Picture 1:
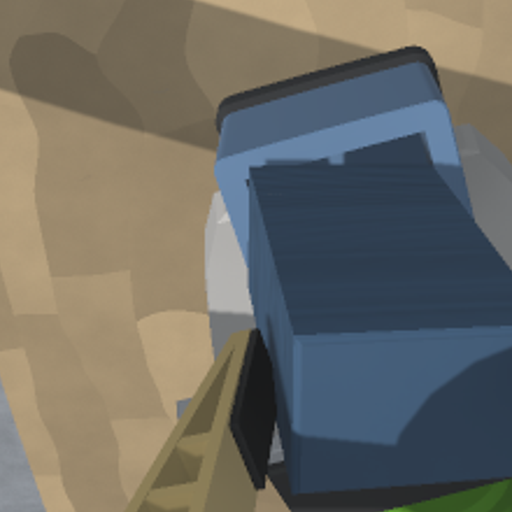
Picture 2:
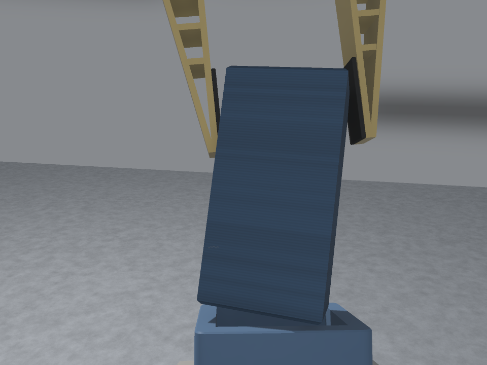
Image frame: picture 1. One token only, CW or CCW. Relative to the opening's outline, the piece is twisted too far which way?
CW

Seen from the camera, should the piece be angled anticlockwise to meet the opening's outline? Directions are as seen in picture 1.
Yes

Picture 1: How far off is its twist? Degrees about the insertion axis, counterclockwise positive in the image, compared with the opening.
-18

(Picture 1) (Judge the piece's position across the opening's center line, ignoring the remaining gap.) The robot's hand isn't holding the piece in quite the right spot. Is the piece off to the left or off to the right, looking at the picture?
It's off to the left.

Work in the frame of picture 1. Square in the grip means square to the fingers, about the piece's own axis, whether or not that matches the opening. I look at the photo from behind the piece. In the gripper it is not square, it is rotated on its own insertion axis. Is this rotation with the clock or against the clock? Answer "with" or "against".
with

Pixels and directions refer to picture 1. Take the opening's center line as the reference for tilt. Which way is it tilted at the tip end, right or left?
left

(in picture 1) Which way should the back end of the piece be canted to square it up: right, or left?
It should be canted left.

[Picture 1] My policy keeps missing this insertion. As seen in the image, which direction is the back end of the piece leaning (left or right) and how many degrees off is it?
Right, 7 degrees
